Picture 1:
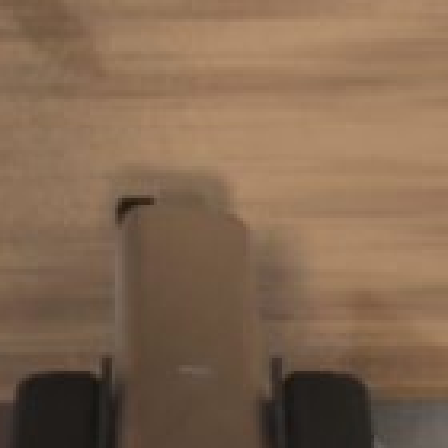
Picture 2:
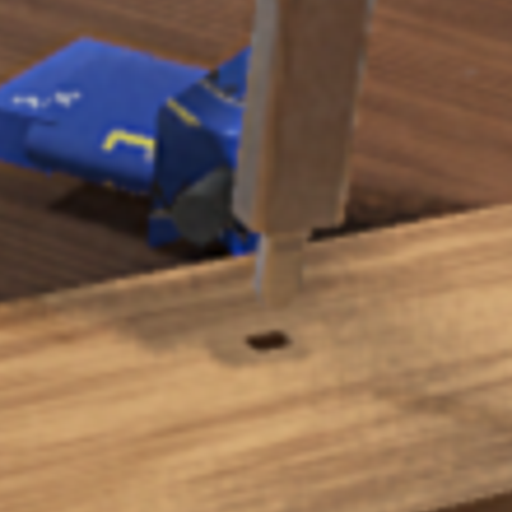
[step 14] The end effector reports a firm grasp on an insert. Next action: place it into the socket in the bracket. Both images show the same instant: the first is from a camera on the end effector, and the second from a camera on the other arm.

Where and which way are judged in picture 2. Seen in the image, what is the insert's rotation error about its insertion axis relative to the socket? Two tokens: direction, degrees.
clockwise 7
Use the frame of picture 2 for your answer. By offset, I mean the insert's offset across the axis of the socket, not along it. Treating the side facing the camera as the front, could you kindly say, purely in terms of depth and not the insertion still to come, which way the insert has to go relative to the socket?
Toward the back
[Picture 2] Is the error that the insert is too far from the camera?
No
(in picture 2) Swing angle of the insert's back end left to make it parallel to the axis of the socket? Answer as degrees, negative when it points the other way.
2
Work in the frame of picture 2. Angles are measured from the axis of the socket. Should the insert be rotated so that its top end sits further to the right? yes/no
no
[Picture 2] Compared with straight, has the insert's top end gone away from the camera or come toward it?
Toward
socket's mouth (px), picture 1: (144, 214)
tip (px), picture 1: (181, 198)
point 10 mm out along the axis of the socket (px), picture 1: (142, 269)
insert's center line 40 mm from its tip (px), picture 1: (189, 433)
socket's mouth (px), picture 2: (270, 340)
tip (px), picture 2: (274, 305)
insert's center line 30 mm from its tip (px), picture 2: (312, 26)
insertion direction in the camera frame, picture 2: [-0.04, 0.88, 0.48]
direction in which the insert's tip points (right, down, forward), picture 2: [-0.06, 0.84, 0.54]
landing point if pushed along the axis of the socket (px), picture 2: (268, 367)
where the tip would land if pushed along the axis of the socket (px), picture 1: (181, 161)
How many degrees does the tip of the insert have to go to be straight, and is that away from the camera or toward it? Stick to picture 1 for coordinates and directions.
4°, toward the camera
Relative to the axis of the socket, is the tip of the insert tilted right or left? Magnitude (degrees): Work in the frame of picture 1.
0 degrees
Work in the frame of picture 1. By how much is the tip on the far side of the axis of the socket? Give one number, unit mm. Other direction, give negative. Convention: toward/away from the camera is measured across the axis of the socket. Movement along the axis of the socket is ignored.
-5
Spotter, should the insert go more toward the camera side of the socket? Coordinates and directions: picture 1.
No
